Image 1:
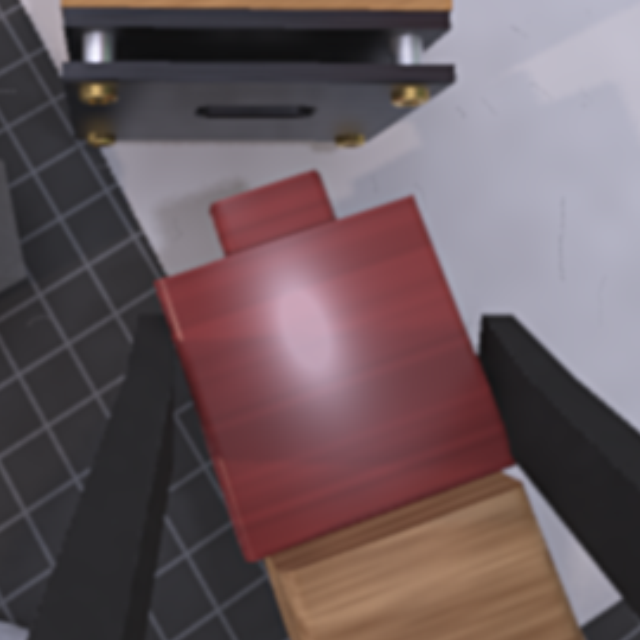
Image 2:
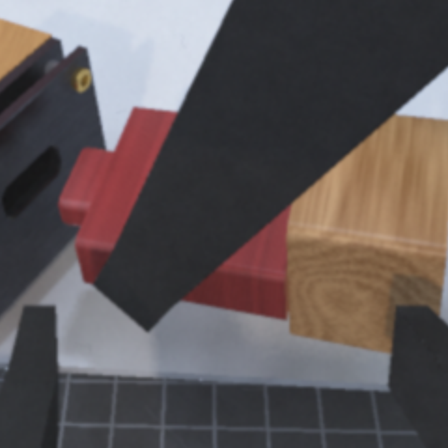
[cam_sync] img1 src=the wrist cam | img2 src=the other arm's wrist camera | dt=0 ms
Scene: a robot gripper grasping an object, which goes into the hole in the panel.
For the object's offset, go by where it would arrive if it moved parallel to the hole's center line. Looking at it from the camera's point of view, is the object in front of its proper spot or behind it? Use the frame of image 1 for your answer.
front
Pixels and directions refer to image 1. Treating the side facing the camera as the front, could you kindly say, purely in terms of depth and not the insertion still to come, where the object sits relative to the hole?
In front of it
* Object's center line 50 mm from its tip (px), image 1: (374, 502)
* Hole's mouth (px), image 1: (255, 112)
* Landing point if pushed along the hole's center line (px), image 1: (259, 104)
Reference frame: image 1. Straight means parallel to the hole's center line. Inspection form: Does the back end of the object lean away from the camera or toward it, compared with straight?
The back end leans 3.8° away from the camera.
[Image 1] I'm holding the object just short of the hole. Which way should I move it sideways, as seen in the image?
Left.
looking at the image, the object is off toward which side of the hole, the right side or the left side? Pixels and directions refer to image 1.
the right side
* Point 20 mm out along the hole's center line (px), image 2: (99, 211)
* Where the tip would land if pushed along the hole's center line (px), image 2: (27, 164)
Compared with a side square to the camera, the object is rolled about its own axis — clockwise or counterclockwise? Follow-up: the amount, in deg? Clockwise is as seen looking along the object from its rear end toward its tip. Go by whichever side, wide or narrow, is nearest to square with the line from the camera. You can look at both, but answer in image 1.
Clockwise, 9.5°
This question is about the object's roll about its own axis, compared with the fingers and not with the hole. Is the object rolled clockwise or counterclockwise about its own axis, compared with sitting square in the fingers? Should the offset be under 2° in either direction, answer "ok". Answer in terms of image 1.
ok
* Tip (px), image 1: (262, 187)
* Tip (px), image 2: (74, 184)
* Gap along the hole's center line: 13.9 mm
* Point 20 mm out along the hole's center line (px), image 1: (259, 228)
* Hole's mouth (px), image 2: (32, 181)
